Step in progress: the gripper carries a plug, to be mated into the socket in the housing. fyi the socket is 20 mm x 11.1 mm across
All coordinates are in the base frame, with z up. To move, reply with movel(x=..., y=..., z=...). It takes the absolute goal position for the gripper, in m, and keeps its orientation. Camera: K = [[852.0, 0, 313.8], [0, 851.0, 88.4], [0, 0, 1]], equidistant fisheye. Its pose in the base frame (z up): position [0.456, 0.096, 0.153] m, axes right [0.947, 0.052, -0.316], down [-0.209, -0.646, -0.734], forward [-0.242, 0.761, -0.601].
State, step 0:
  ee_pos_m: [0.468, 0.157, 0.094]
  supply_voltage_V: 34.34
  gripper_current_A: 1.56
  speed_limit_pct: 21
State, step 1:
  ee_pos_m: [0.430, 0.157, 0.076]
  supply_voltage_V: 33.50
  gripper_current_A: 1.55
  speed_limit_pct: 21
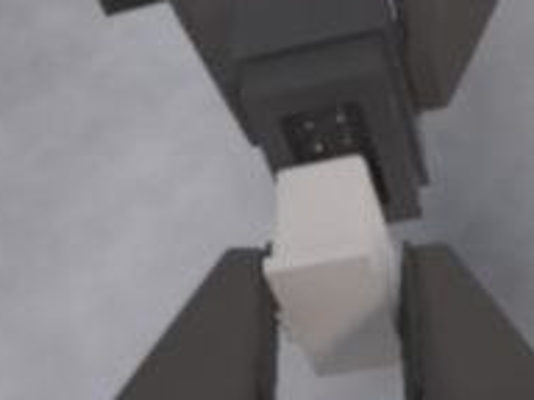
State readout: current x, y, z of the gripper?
[0.430, 0.157, 0.076]
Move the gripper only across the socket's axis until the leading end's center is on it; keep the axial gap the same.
movel(x=0.430, y=0.157, z=0.076)
